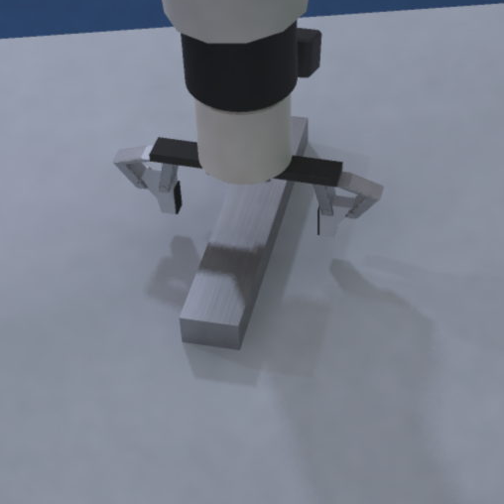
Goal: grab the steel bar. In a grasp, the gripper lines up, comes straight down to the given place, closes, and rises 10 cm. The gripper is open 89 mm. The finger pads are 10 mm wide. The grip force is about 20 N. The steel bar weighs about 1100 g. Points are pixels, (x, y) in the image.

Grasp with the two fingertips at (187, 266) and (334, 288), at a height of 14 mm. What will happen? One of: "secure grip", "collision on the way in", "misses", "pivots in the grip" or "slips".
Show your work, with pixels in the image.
Way in: clear.
The fingers overlap it by 6 mm from their tips.
Width at the pads: 35 mm
Once gripped, the pads press on it about 10° from head-on.
Weight: about 1100 g
Center of mass: (250, 220), 53 mm horizontally from the middle of where it's gripped
That's more twist than the pads can resist.
Answer: pivots in the grip
